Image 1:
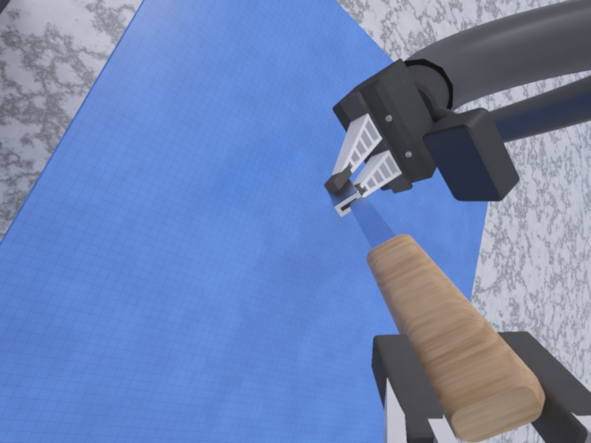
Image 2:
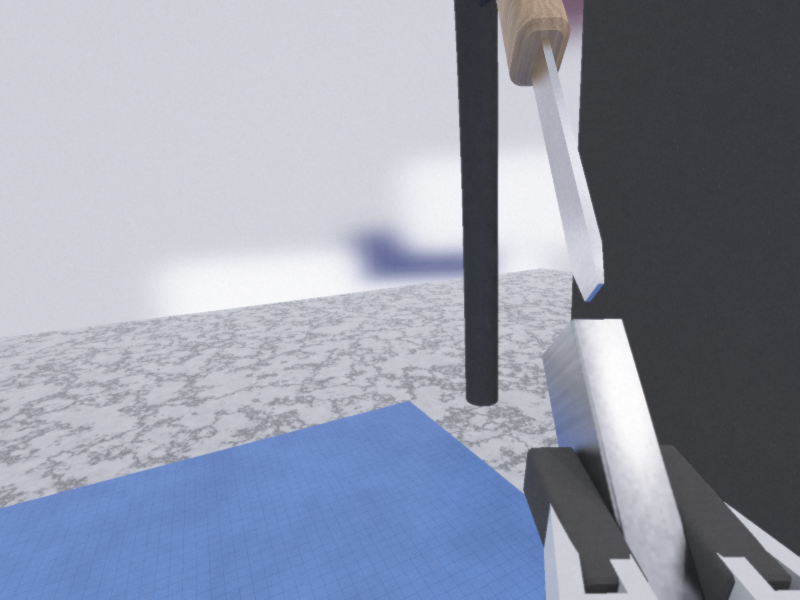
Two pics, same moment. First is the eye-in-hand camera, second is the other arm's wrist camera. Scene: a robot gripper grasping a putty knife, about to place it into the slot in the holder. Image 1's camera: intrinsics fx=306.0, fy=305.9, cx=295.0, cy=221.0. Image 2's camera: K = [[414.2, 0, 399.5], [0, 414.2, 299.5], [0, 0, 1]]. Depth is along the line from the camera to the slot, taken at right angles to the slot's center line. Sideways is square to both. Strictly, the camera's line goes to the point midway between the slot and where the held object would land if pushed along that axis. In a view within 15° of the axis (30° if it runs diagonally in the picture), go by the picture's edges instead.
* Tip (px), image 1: (356, 200)
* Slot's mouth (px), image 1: (349, 204)
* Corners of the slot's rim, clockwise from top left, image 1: (339, 207), (356, 197), (358, 201), (342, 211)
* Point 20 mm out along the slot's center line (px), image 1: (355, 215)
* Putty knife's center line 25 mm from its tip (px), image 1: (365, 213)
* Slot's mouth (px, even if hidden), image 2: (577, 338)
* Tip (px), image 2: (594, 292)
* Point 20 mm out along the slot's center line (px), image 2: (557, 253)
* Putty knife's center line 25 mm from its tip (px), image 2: (570, 193)
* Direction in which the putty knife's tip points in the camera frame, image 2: [-0.01, 0.89, -0.46]
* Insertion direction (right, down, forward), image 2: [0.02, 0.88, -0.47]
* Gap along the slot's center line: 7 mm
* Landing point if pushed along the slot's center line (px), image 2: (603, 326)
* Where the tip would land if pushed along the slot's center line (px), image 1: (354, 196)

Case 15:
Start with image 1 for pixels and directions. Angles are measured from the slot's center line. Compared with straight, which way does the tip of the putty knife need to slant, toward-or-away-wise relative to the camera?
Toward the camera

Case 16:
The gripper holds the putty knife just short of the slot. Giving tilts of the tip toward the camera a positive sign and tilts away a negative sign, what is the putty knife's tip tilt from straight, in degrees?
-2°

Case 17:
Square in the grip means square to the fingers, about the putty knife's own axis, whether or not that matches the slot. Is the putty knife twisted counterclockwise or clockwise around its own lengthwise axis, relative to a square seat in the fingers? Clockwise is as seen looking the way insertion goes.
Counterclockwise

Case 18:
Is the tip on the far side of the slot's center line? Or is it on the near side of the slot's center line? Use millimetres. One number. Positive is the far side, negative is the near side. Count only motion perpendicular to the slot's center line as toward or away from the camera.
-3

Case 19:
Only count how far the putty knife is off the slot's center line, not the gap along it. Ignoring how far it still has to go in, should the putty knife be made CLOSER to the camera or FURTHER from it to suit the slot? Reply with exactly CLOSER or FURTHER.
FURTHER
